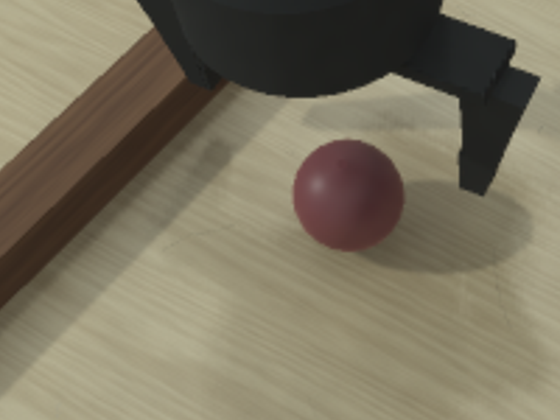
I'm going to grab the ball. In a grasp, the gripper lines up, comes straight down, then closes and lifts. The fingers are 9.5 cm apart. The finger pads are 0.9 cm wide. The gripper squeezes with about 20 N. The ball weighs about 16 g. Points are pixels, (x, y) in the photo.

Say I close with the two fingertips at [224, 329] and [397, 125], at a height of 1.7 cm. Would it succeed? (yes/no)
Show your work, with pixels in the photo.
Way in: clear.
The fingers overlap it by 2.0 cm from their tips.
Width at the pads: 3.6 cm
Once gripped, the pads press on it about 5° from head-on.
Weight: about 16 g
Center of mass: [348, 195], 0.4 cm horizontally from the middle of where it's gripped
The pads can hold that.
Answer: yes
